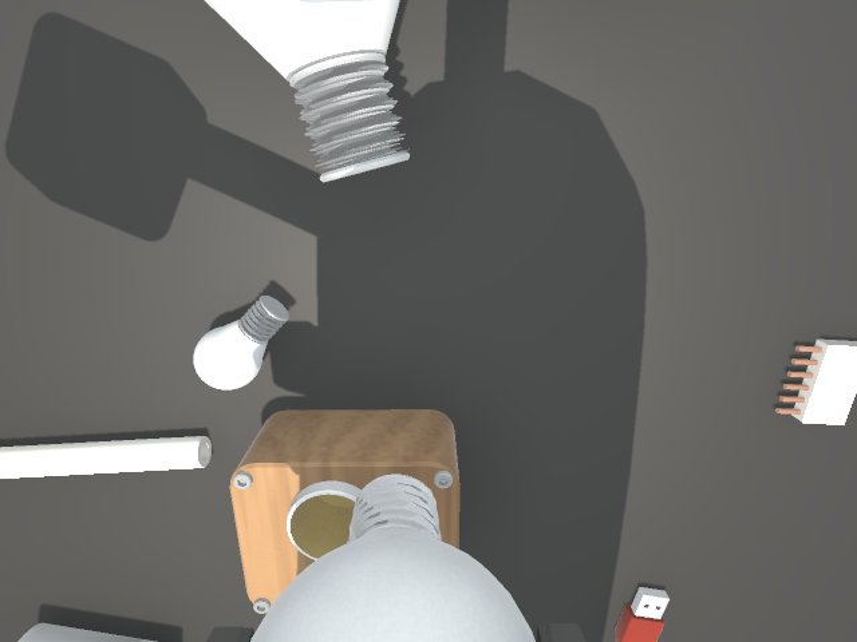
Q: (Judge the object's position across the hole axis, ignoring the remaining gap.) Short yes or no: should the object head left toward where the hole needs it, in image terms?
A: Yes
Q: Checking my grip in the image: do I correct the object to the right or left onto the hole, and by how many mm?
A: Left, 18.6 mm
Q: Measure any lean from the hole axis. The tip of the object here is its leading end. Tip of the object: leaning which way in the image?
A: Left
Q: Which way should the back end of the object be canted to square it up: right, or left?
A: It should be canted left.
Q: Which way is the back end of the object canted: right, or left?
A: It's canted right.
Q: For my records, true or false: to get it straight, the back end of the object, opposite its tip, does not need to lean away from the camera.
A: False
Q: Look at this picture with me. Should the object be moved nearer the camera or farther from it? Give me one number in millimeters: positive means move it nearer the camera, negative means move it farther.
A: -14.1 mm
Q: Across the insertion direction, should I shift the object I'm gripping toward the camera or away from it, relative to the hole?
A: I should shift it away from the camera.
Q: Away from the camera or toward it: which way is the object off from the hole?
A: toward
